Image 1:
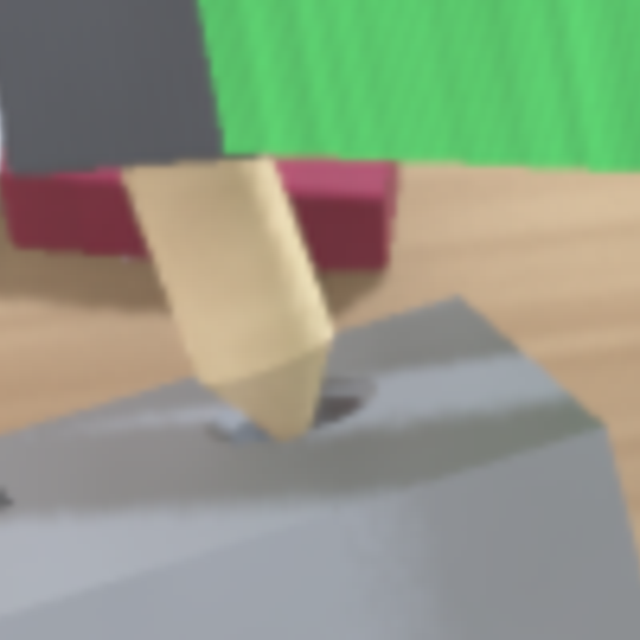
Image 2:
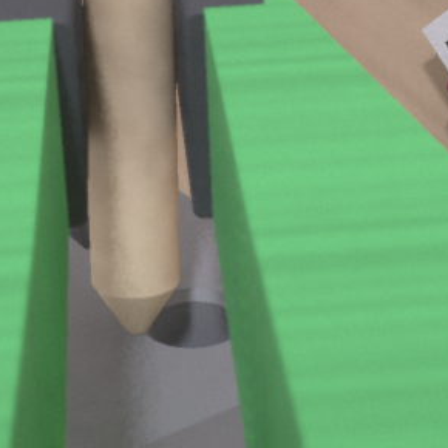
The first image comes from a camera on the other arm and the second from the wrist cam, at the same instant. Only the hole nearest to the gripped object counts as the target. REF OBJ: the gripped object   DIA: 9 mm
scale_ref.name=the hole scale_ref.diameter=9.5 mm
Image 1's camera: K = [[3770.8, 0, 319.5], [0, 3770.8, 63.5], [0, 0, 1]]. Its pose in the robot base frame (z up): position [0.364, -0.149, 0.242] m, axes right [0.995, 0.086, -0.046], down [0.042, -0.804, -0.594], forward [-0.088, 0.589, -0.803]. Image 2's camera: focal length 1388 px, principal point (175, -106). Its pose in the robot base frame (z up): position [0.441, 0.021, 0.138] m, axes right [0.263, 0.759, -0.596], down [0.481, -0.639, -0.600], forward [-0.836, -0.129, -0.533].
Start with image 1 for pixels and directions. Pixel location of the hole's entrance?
(292, 409)
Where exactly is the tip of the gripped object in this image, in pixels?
(293, 433)
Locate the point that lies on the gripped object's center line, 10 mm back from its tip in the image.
(240, 286)
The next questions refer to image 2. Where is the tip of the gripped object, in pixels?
(137, 329)
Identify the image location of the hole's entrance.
(193, 316)
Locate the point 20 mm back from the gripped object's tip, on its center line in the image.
(132, 140)
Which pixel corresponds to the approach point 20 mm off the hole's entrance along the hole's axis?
(186, 138)
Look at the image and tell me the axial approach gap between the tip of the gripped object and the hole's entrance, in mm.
0.3
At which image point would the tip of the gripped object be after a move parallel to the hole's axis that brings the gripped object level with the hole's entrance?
(137, 331)
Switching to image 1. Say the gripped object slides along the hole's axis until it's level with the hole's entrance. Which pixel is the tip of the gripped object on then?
(294, 437)
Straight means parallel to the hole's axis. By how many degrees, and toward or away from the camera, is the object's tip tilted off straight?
3 degrees, toward the camera.
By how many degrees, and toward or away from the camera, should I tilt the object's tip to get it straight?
3 degrees, away from the camera.
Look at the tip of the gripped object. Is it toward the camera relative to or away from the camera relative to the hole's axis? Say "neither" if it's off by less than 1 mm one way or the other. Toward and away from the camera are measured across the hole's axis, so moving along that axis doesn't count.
toward
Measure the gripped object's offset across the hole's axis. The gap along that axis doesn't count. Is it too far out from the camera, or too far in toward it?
Too far in toward the camera, 6.2 mm.
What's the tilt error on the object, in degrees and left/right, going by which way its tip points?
5° right
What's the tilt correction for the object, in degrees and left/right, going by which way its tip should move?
5° left
